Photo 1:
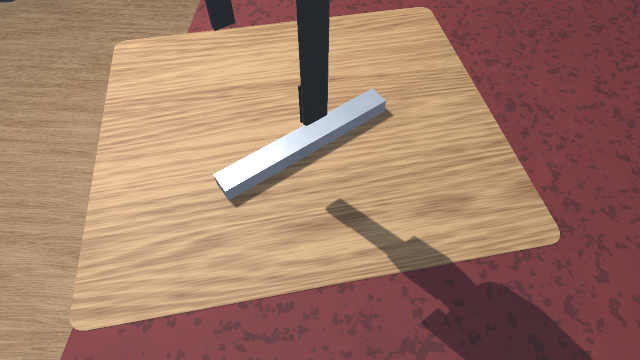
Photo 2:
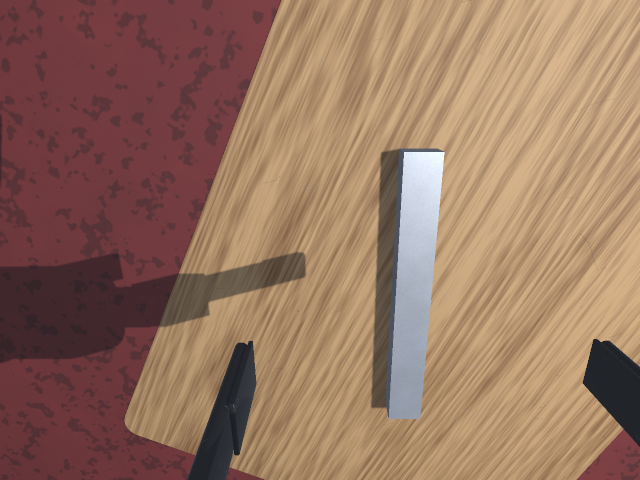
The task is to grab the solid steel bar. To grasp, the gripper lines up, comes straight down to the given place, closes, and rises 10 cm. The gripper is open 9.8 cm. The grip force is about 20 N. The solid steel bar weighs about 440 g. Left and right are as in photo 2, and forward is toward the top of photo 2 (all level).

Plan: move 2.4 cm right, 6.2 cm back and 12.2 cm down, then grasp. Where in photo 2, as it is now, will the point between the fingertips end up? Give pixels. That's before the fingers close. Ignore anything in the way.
(407, 324)

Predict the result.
It's held firmly, and lifts cleanly.

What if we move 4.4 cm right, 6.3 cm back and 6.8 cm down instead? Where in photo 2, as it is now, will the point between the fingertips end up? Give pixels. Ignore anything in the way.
(466, 383)
